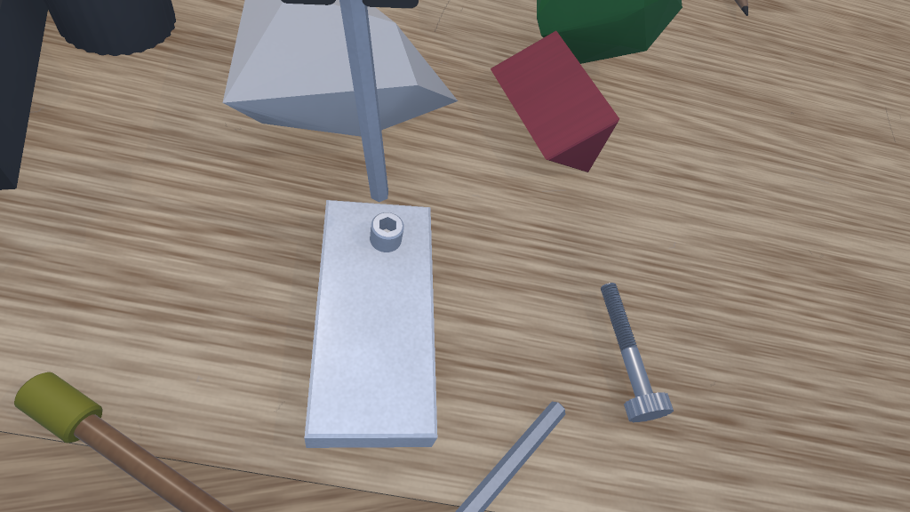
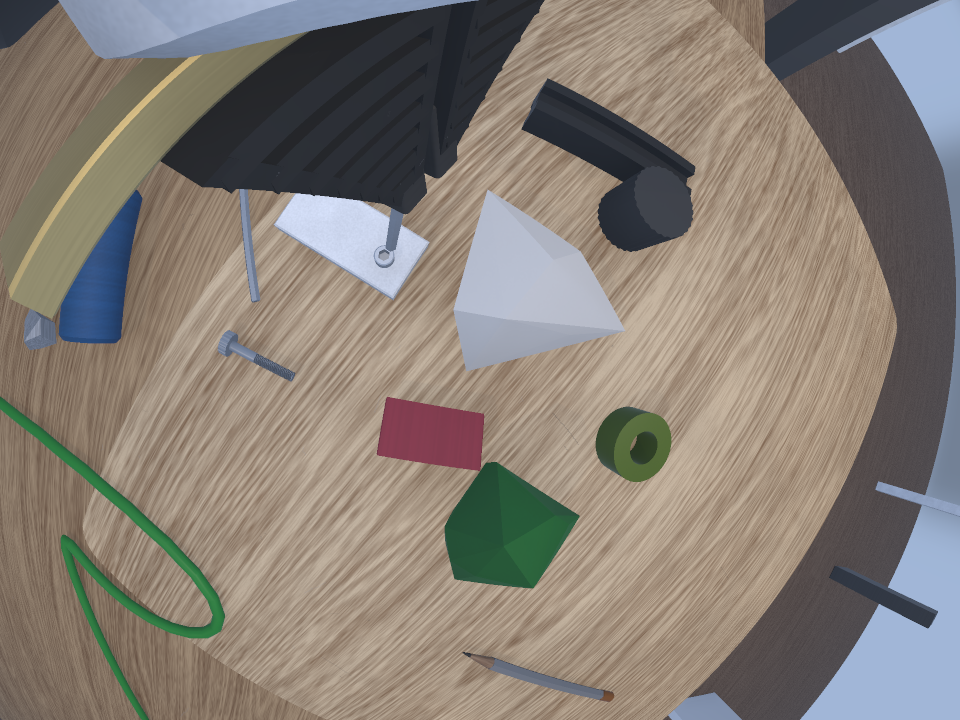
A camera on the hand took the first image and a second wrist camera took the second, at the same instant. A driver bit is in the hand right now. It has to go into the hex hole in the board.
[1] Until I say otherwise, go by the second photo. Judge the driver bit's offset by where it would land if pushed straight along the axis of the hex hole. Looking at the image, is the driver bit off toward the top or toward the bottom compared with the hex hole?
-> It's off toward the top of the image.

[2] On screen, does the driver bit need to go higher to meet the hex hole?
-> No

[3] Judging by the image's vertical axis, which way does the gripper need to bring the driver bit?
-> Down

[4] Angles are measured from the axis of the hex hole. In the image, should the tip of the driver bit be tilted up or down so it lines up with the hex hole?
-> up

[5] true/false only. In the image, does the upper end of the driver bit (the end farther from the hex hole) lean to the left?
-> false

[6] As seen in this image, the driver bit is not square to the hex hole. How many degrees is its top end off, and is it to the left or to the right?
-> 5 degrees, to the right

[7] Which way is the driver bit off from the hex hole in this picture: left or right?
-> right
